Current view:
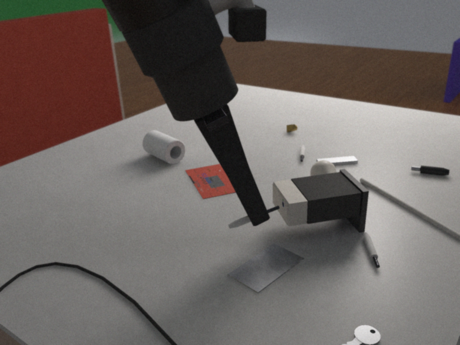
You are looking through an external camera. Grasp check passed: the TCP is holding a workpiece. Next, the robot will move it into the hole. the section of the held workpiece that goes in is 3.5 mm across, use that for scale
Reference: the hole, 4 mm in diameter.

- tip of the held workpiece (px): (279, 207)
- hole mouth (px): (283, 204)
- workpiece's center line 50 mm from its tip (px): (231, 225)
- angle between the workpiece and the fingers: 81°
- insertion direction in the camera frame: [0.97, -0.13, 0.18]
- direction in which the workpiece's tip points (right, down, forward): [0.93, -0.34, 0.15]
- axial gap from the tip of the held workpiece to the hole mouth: 5.1 mm
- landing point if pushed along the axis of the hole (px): (284, 206)
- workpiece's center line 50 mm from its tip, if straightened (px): (228, 214)
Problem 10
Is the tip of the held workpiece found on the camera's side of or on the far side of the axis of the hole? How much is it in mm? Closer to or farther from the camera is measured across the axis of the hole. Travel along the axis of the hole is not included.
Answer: Unclear from this view: probably between 5.0 mm to the camera's side and 10.0 mm to the far side. A closer look or another angle would help.
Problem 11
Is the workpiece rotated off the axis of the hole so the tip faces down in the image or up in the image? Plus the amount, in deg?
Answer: up, 12°
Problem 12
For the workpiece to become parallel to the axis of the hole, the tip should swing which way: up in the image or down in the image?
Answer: down
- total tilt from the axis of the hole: 13°
